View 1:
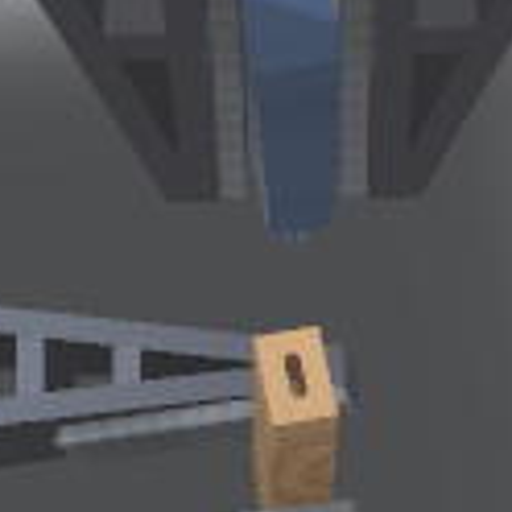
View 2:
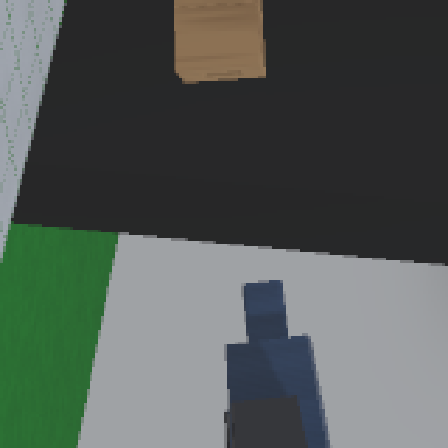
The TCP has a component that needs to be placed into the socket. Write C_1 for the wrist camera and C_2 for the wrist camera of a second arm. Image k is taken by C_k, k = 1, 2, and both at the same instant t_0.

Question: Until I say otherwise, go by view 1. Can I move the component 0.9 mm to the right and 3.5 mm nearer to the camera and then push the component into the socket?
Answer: Not yet. Swing the component's rear end 4 degrees nearer to the camera, pivoting on its tip. Then make that move, and slide it straight in.
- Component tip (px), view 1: (291, 228)
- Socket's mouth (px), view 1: (295, 375)
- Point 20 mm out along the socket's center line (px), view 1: (299, 283)
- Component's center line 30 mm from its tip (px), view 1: (286, 28)
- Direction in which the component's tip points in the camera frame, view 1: [0.01, 0.57, 0.82]
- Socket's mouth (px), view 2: (221, 74)
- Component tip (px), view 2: (261, 282)
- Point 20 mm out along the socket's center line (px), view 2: (228, 247)
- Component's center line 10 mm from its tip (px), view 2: (272, 374)
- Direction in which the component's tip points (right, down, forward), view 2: [-0.11, -0.93, 0.35]
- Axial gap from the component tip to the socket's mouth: 24.1 mm
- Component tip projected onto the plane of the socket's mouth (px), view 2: (251, 71)
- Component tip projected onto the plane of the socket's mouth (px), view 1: (287, 343)
